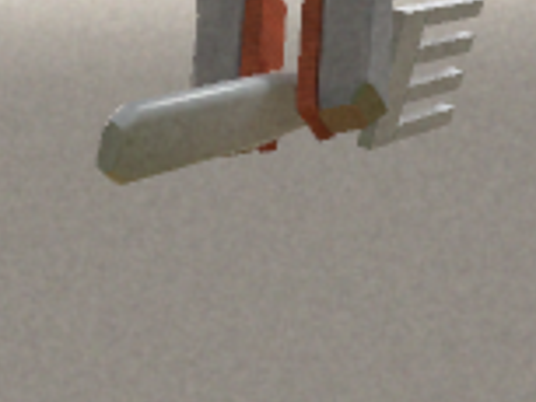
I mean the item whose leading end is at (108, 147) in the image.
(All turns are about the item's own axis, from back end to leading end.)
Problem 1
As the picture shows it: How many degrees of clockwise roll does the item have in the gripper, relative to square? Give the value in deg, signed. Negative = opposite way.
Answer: 28
